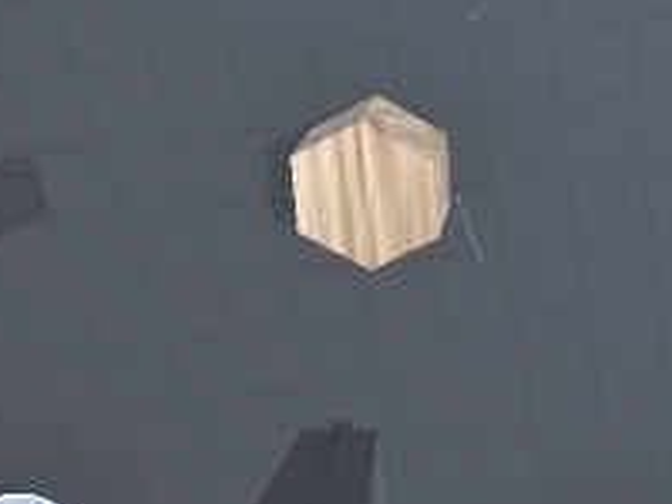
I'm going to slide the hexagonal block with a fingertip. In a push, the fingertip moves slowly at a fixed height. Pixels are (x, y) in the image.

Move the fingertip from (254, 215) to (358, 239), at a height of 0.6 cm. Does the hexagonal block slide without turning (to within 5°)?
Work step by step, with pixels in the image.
In the image, it goes mostly right.
The center of mass is at (373, 182). Projected to the push's height, it's at (376, 177).
The push's line passes below the center of mass.
Pushing right, below the center of mass, turns it counterclockwise.
Answer: No.
